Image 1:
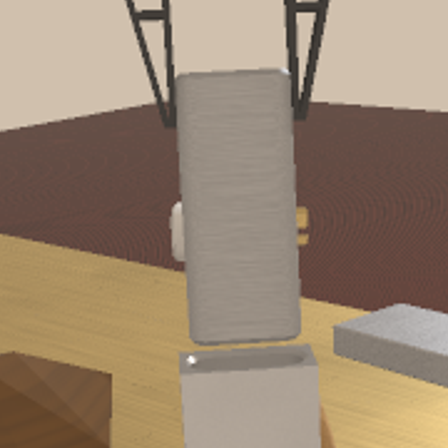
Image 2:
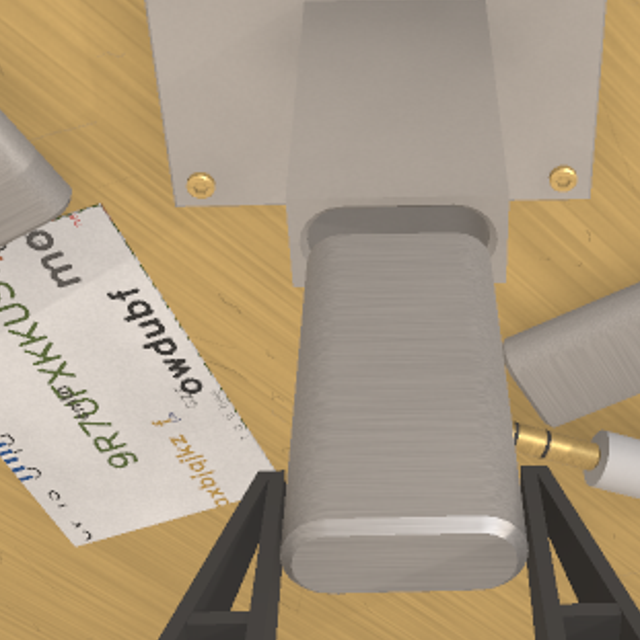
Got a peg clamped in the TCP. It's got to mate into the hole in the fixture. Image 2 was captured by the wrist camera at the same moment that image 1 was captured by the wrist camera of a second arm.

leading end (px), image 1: (245,340)
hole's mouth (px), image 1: (246,358)
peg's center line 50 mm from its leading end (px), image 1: (234,114)
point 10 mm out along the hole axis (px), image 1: (244,316)
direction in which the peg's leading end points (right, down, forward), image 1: [0.05, 0.98, 0.18]
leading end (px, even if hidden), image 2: (399,261)
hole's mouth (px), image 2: (398,242)
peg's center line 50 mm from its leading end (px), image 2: (403,502)
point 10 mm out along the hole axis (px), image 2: (399,287)
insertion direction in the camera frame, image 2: [-0.04, -0.63, 0.78]
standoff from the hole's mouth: 4 mm
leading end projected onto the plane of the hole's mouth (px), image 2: (398,242)
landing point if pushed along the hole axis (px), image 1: (246,358)

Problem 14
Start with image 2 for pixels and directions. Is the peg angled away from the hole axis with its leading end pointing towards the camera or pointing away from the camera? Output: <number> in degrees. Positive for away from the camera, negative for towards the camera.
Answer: 7

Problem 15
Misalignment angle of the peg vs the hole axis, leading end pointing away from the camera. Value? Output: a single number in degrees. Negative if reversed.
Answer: 7
